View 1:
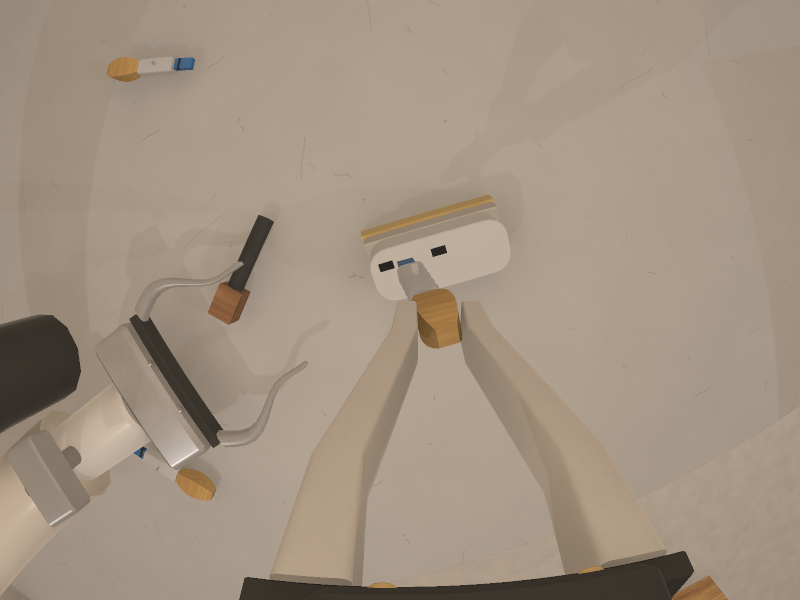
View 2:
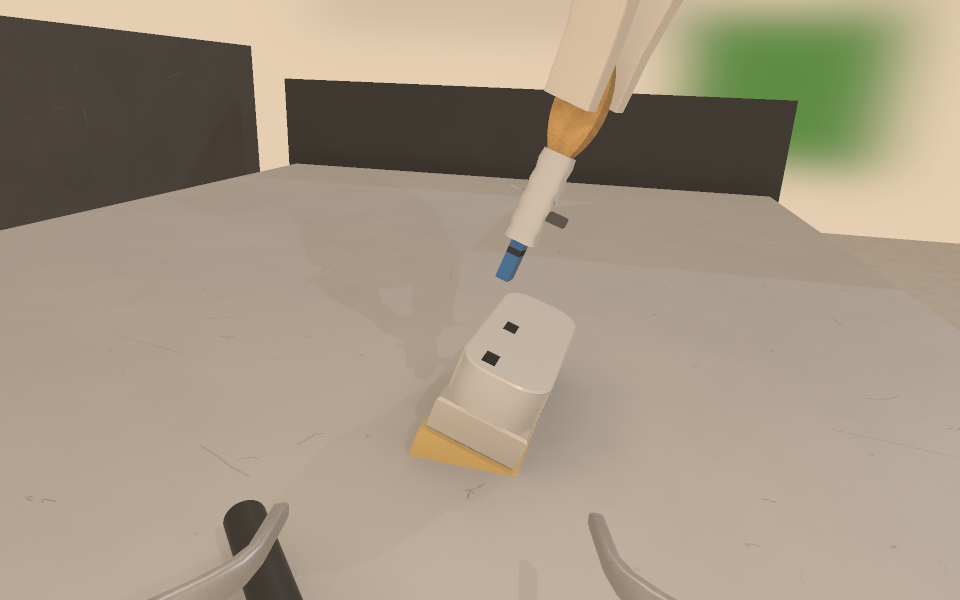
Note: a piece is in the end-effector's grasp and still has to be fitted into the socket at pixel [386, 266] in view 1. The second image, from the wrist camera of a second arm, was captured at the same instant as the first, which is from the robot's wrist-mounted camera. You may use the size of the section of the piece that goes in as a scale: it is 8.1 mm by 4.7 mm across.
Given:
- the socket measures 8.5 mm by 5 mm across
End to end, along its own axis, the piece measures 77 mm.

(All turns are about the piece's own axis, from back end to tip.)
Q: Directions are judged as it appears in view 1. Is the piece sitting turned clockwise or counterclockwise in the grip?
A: counterclockwise
